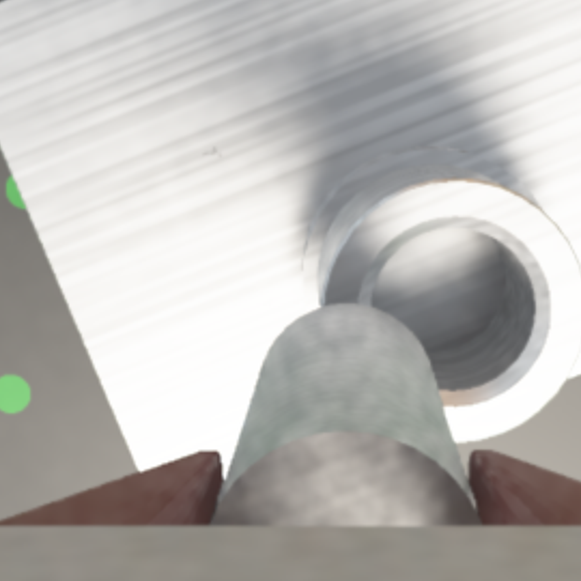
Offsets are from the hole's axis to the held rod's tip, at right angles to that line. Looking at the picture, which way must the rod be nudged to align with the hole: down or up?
Up
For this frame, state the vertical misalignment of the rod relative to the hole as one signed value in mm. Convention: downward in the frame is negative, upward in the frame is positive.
-6 mm
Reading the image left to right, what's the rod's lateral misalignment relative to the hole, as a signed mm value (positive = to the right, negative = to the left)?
-13 mm
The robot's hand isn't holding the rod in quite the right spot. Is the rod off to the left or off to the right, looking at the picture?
It's off to the left.
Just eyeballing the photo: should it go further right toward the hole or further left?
It should go further right.
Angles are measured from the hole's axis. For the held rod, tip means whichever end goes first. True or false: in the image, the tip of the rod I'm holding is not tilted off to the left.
True
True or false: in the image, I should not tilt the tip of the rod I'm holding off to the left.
False
